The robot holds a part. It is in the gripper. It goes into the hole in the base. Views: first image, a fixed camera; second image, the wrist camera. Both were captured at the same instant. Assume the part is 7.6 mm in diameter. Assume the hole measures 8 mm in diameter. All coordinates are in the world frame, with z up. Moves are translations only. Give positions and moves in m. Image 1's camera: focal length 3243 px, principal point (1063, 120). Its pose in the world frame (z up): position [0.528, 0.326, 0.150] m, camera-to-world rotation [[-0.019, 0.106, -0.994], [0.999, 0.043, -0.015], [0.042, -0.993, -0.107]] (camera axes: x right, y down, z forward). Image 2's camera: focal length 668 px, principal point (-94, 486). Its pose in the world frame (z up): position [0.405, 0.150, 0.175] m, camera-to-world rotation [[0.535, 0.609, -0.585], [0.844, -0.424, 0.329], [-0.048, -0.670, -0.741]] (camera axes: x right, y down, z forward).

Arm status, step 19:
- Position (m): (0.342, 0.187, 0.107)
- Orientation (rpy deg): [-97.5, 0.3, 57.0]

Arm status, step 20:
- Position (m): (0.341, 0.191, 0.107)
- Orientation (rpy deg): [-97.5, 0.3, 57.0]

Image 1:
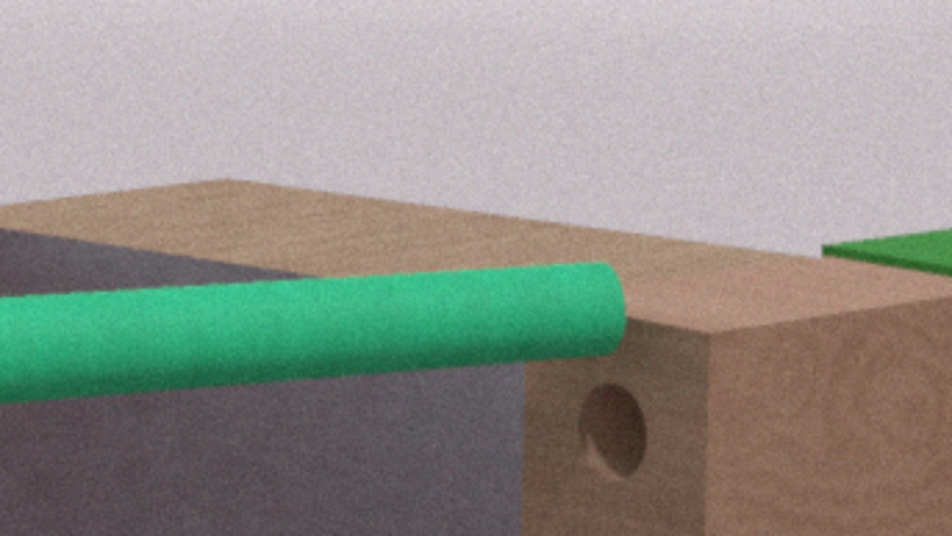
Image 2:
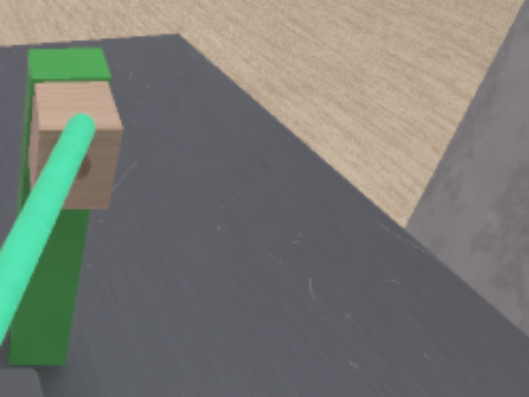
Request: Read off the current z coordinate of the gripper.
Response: 0.107 m
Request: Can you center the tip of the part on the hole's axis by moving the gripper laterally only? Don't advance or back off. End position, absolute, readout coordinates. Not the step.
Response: (0.341, 0.191, 0.097)
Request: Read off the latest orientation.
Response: [-97.5, 0.3, 57.0]
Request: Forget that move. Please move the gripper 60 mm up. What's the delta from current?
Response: (0.000, 0.000, 0.060)
